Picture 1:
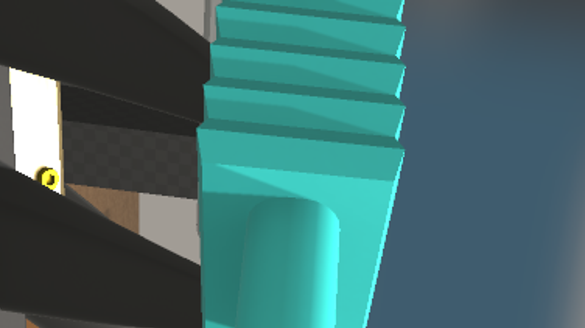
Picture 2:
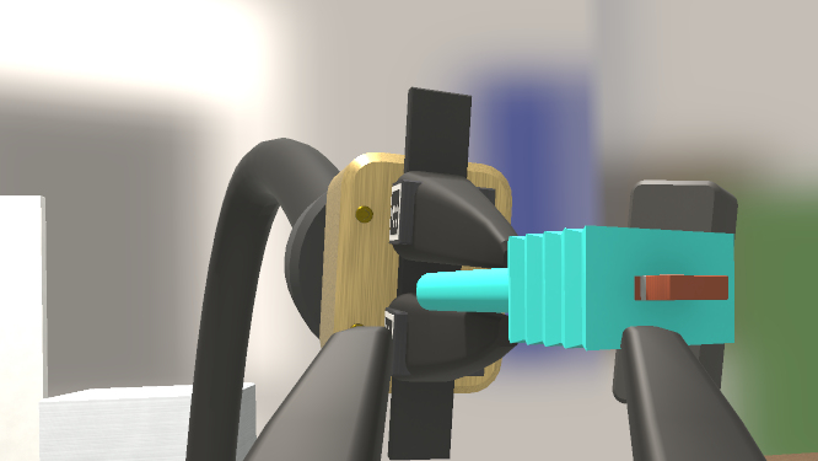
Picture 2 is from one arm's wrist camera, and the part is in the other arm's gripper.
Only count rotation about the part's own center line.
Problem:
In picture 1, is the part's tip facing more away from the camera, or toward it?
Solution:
Away

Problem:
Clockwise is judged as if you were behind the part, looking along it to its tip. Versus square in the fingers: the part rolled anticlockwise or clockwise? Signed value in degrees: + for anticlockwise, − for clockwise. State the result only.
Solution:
-2

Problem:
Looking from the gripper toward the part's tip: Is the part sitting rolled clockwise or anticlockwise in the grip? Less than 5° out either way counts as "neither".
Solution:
neither
